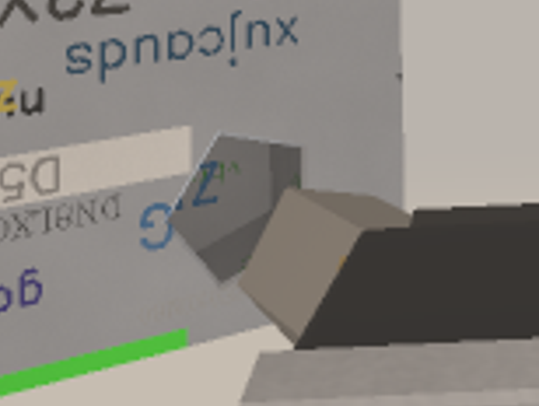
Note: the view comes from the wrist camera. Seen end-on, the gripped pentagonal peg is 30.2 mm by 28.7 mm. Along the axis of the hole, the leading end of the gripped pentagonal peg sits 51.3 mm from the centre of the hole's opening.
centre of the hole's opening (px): (244, 205)
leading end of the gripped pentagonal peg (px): (316, 261)
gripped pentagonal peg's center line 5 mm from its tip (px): (327, 268)
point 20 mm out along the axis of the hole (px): (275, 232)
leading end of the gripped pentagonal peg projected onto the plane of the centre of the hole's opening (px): (230, 186)

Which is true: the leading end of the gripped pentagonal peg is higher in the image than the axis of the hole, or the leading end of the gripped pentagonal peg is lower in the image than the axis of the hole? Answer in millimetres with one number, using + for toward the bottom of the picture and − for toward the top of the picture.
-4.7

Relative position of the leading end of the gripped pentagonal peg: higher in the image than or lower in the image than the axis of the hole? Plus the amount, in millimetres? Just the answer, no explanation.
4.7 mm higher

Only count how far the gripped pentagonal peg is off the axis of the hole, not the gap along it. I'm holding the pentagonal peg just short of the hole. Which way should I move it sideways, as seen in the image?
Right.
